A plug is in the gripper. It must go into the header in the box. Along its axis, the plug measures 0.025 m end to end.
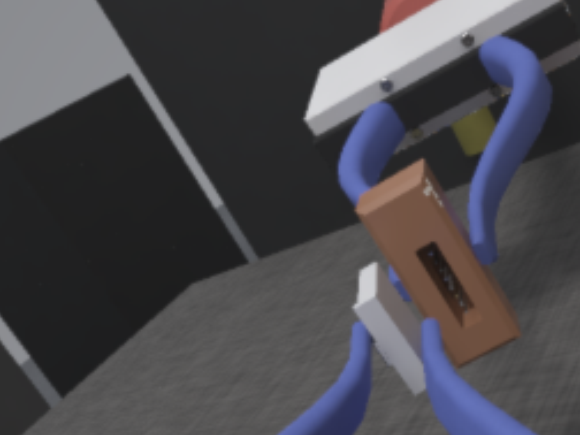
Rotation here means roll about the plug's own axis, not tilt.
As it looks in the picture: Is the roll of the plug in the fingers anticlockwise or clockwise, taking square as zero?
anticlockwise

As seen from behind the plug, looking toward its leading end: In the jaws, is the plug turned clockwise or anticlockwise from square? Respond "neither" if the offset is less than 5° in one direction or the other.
anticlockwise

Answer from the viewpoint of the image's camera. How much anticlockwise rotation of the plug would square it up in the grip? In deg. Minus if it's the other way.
-30.5
